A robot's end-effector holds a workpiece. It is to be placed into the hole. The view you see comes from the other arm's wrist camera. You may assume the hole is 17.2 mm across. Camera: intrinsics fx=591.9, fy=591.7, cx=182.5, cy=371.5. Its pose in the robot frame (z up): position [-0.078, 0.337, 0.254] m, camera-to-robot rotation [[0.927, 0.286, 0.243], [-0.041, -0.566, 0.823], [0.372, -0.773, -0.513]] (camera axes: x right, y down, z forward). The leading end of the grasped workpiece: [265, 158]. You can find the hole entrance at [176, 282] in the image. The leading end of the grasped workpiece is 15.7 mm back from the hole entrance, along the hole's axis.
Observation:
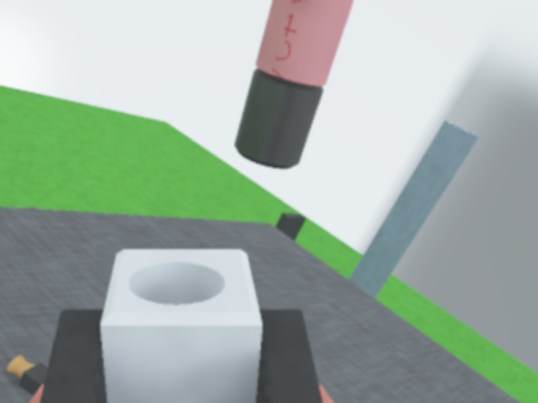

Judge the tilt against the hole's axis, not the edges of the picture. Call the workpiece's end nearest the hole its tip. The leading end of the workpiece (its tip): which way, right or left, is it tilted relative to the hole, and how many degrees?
Left, 13°
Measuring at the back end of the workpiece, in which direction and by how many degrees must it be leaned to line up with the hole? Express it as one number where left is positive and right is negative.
+13°
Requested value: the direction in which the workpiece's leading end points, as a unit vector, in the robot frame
[0.16, 0.05, -0.99]
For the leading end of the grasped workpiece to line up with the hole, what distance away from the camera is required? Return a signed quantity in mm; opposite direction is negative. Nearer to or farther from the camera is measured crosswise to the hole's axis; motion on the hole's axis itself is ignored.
-22.5
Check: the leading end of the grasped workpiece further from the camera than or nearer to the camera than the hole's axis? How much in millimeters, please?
22.5 mm further
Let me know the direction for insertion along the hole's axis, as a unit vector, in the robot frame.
[0.37, 0.00, -0.93]
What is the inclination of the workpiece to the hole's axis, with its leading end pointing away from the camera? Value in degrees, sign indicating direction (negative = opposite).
2
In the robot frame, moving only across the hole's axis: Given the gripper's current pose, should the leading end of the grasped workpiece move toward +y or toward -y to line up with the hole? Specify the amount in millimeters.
20.7 mm -y
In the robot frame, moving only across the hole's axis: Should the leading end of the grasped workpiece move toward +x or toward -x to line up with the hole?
-x
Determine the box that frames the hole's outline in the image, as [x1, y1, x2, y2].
[128, 262, 225, 304]
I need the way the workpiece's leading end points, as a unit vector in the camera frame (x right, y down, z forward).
[-0.22, 0.78, 0.59]
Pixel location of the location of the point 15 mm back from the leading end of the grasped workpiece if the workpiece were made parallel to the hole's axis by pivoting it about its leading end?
[271, 71]
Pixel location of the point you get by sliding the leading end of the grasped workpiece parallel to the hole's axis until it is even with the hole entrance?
[259, 236]
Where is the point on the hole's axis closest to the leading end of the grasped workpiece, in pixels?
[176, 193]
